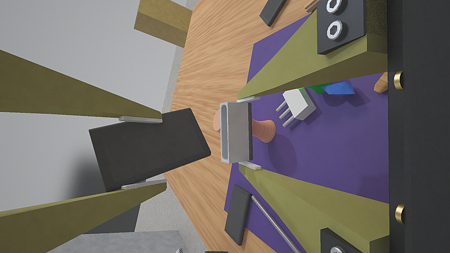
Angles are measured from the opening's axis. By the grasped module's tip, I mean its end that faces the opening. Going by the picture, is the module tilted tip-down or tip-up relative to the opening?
tip-up
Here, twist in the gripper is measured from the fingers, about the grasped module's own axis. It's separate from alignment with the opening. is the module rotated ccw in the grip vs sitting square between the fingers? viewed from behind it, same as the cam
yes
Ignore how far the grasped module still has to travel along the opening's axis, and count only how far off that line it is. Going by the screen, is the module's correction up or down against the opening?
The correction is down on the screen.
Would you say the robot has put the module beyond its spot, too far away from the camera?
Yes
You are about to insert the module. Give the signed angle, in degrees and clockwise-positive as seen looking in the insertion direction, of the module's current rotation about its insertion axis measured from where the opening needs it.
-28°
